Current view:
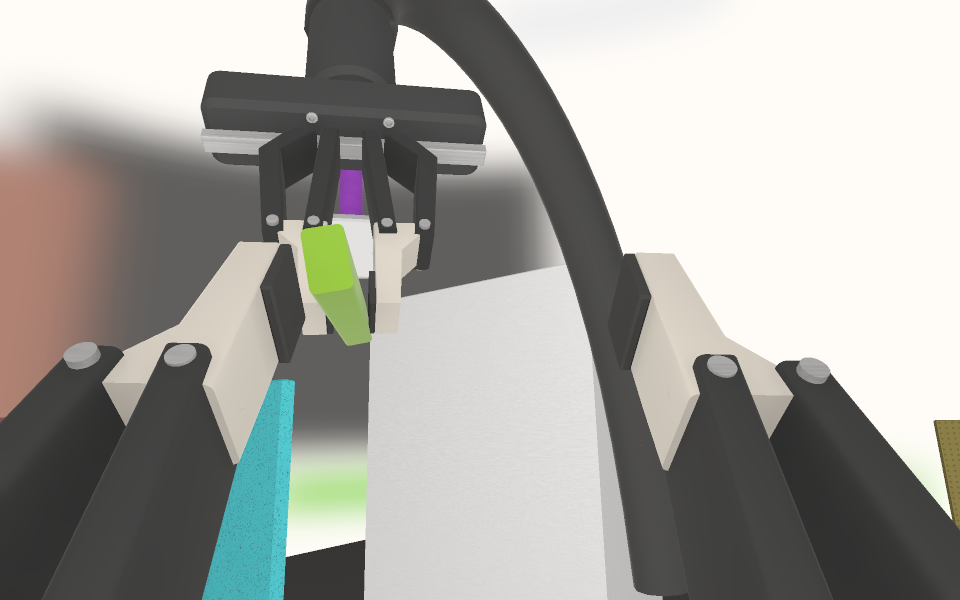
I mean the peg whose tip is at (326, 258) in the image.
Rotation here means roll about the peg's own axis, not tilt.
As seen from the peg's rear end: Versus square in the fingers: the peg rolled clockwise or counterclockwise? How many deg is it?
Clockwise, 9.3 deg
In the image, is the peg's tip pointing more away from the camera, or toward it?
Toward
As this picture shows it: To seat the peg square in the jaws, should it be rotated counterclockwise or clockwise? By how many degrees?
Clockwise, 9.3 deg
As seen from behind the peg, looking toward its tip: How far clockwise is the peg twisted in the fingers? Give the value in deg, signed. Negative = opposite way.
+9.3
